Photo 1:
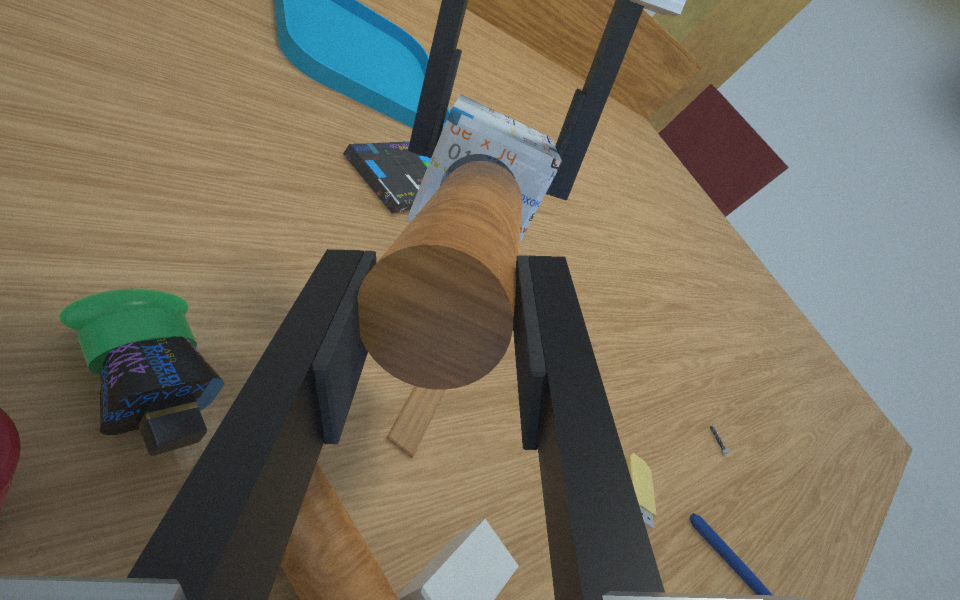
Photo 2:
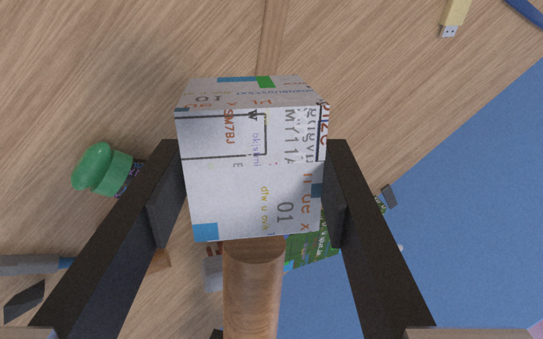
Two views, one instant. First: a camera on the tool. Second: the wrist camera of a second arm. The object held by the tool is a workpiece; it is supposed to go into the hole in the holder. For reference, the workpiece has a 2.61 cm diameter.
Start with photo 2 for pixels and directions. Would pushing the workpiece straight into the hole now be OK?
Not yet. Tilt the workpiece's tail end 4° to the right and 3° further from the camera, pivoting on its leading end. Move the workpiece 0.7 mm to the left and 2.3 mm further from the camera. Then push it straight in.
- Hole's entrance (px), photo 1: (478, 193)
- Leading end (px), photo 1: (481, 202)
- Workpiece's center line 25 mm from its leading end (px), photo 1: (473, 222)
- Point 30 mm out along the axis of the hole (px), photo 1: (474, 222)
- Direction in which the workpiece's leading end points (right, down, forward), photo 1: [0.09, -0.38, 0.92]
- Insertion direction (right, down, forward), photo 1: [0.04, -0.46, 0.89]
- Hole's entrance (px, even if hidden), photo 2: (251, 205)
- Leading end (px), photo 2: (254, 241)
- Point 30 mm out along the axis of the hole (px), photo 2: (253, 261)
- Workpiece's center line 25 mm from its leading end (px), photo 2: (252, 286)
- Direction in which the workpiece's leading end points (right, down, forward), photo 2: [0.06, -0.91, -0.42]
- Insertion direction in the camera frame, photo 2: [-0.01, -0.88, -0.47]
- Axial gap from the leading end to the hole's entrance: 16.6 mm
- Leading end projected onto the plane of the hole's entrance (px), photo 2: (253, 208)
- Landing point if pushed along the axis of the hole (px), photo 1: (483, 188)
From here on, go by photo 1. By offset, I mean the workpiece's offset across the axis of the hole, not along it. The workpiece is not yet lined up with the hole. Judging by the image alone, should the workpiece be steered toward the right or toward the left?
Toward the left
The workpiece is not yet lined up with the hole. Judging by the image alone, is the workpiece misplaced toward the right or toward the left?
Toward the right
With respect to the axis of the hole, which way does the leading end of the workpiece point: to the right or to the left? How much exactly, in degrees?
3° right
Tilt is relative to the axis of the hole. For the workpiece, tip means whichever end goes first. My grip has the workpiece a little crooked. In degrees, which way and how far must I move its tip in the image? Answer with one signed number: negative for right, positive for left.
3°
